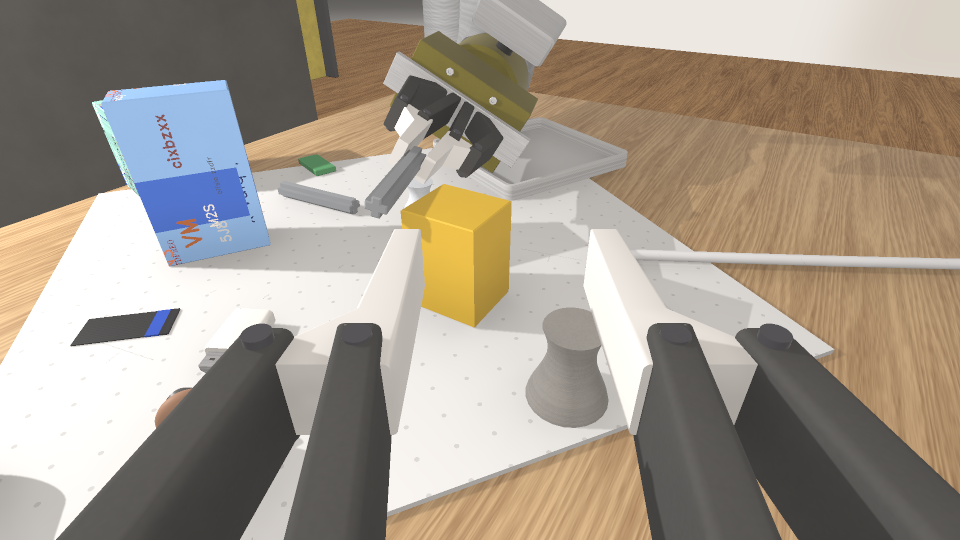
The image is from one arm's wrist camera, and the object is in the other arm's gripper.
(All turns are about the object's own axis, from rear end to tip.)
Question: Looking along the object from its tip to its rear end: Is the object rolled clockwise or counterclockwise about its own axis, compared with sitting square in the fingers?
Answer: counterclockwise
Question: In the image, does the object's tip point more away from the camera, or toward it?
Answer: toward
